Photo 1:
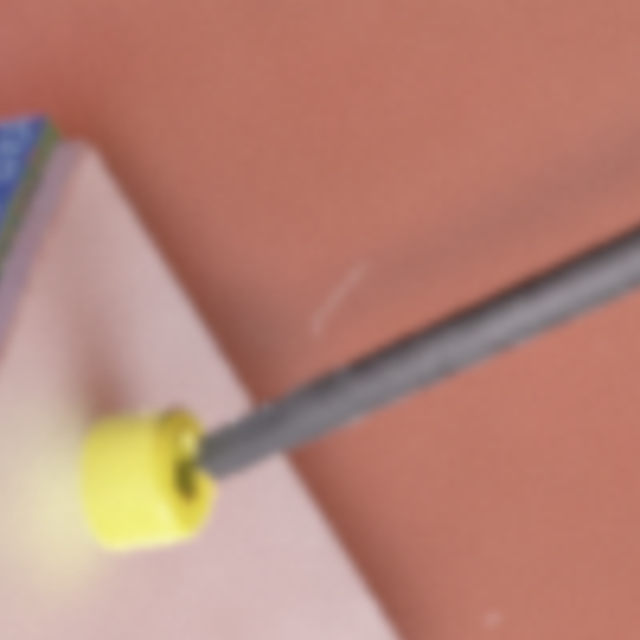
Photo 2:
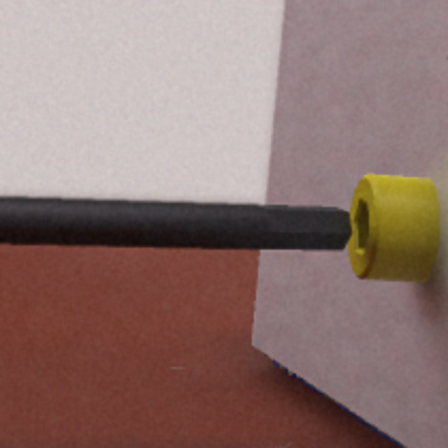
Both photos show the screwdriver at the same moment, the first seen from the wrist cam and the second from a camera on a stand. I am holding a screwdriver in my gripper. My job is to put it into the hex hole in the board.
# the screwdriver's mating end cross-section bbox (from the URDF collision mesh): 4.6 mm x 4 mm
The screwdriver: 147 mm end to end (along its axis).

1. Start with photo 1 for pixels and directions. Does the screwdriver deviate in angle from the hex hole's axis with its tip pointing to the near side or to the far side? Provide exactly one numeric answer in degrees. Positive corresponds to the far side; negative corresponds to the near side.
15

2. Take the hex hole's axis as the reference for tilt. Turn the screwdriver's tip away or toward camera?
toward

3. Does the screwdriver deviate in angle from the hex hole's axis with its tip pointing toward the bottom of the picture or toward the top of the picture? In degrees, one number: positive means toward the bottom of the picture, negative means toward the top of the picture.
13

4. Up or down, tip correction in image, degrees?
Up 13°

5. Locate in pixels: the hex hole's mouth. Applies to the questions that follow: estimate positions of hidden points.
(187, 469)

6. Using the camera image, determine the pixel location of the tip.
(209, 458)

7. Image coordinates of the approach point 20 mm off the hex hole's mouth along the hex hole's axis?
(419, 431)

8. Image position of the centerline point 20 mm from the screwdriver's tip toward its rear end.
(400, 368)

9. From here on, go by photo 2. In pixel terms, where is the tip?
(341, 228)

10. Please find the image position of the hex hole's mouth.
(361, 226)

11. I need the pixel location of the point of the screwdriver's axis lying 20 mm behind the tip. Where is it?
(169, 224)

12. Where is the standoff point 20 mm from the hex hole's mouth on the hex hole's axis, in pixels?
(164, 212)

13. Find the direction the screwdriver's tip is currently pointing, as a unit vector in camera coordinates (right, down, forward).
[0.82, 0.04, 0.57]

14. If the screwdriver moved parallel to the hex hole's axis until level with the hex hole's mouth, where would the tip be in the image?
(362, 230)

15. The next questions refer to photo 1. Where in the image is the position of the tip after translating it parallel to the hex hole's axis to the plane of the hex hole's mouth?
(185, 462)
